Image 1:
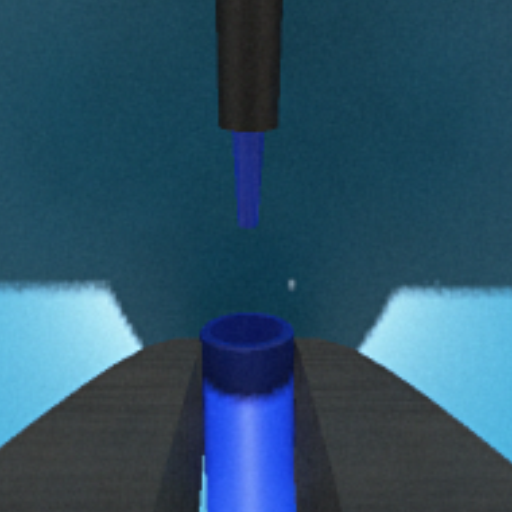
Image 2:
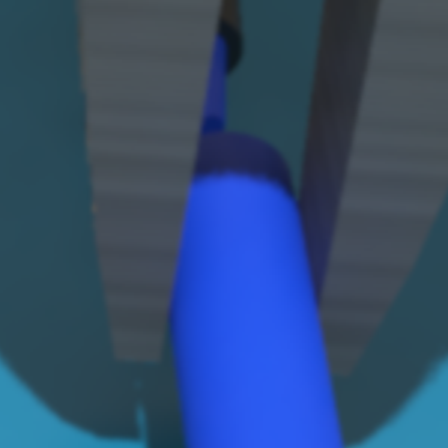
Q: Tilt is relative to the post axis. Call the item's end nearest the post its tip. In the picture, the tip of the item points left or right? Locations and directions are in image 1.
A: left
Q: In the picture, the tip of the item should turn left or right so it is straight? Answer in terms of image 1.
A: right
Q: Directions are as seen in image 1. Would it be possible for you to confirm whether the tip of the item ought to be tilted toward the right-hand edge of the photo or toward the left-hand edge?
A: It ought to be tilted toward the right-hand edge.
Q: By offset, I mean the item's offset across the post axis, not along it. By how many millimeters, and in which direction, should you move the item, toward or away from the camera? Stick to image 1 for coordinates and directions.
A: 2.2 mm away from the camera
